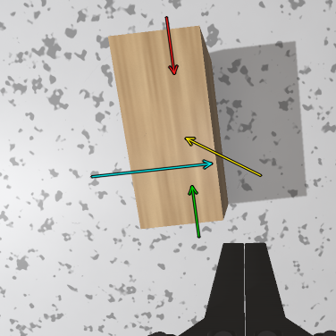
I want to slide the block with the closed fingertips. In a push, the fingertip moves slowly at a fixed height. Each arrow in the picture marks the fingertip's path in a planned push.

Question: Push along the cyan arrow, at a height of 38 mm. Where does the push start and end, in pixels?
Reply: From (91, 176) to (211, 163)

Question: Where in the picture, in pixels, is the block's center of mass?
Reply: (179, 136)

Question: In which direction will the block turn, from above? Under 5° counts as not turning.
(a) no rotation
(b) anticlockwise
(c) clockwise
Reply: b
